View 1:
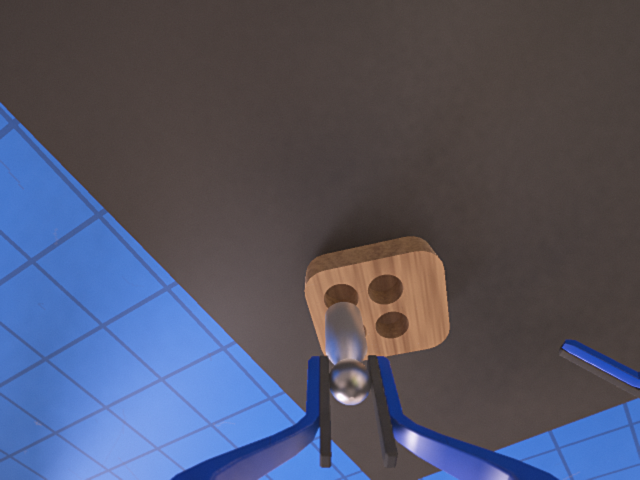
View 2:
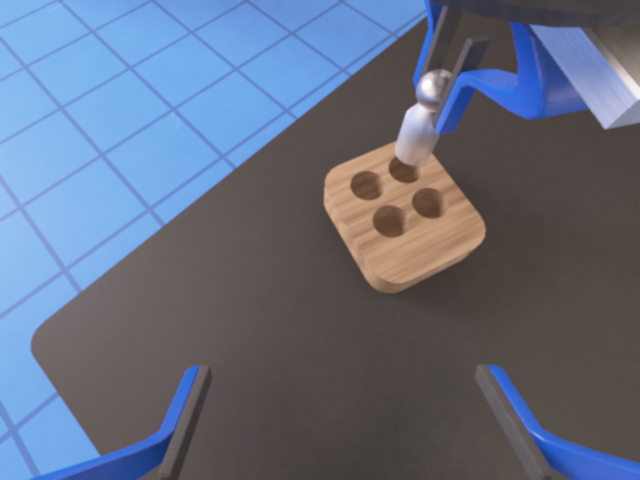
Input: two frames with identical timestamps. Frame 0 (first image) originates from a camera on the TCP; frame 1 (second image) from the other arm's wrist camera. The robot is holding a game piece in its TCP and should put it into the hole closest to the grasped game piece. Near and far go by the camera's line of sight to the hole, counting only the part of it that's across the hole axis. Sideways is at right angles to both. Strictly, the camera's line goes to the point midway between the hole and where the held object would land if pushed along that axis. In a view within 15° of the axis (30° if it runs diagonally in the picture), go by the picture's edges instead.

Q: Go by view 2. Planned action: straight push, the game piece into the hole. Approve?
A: Yes. It's lined up and straight, so guide it straight in.
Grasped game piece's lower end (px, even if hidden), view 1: (343, 316)
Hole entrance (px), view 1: (341, 298)
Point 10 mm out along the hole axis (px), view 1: (343, 315)
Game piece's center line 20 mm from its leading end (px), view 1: (347, 361)
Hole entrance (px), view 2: (405, 168)
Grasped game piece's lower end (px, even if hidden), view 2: (412, 151)
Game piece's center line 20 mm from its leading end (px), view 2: (429, 109)
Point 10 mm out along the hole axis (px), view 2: (412, 152)
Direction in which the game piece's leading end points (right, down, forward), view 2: [0.01, 0.41, 0.91]
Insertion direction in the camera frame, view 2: [0.01, 0.41, 0.91]
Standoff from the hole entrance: 10.2 mm
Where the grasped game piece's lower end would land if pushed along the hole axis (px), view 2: (405, 168)
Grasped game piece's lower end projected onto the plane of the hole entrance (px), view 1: (341, 298)
